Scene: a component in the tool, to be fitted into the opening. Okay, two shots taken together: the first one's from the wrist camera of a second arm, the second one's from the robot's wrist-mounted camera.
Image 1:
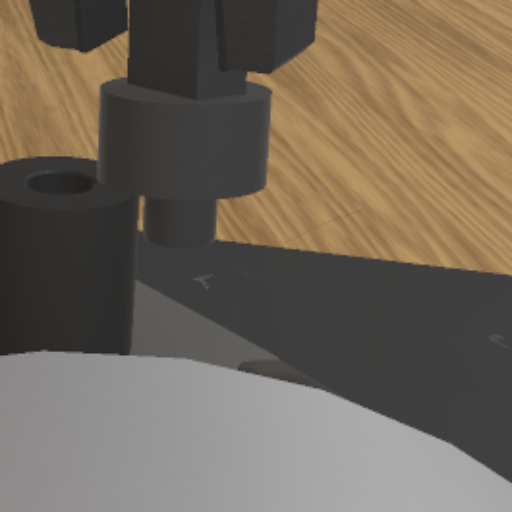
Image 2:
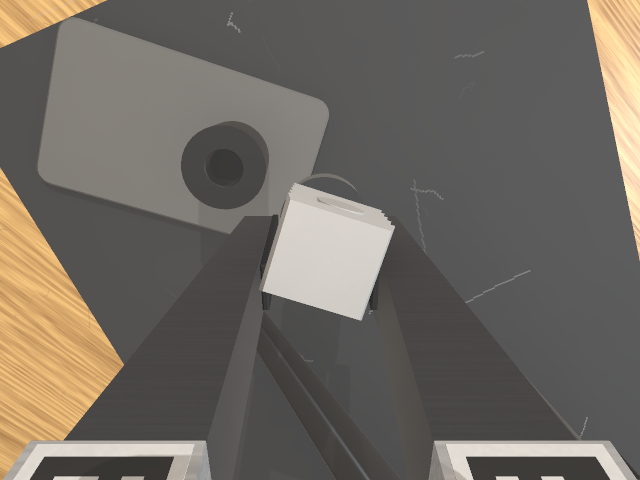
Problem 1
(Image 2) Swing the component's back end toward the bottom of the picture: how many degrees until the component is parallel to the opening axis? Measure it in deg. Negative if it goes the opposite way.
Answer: 5
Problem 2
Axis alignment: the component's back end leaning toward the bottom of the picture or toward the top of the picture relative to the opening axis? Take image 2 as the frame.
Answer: Up
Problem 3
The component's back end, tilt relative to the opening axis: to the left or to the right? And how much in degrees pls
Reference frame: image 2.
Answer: Left, 4°
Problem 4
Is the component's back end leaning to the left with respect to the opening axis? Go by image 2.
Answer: Yes
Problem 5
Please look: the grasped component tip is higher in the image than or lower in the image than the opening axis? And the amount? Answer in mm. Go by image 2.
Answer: Lower, 12.2 mm
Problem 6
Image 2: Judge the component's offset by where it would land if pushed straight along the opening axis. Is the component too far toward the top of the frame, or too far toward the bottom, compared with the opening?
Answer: Too far toward the bottom
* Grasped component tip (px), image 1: [178, 238]
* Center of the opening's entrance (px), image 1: [60, 181]
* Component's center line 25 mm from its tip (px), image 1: [187, 53]
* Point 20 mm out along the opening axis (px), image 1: [64, 53]
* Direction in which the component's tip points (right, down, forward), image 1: [-0.01, 0.96, 0.28]
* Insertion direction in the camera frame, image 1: [-0.02, 0.92, 0.38]
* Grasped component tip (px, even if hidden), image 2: [323, 209]
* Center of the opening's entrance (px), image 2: [223, 168]
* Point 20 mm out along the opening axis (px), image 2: [213, 179]
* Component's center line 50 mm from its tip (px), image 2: [325, 248]
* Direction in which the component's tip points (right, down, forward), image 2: [0.00, -0.21, 0.98]
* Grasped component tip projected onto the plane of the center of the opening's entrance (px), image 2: [322, 207]
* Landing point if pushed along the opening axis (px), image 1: [177, 252]
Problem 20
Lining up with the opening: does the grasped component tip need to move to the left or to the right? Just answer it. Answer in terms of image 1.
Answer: Left
